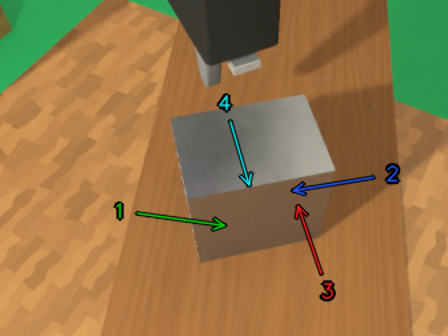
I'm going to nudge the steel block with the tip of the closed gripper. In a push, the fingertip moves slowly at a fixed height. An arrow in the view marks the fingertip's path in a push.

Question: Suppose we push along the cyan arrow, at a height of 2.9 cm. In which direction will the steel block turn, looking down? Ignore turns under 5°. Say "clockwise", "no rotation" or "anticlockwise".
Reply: no rotation
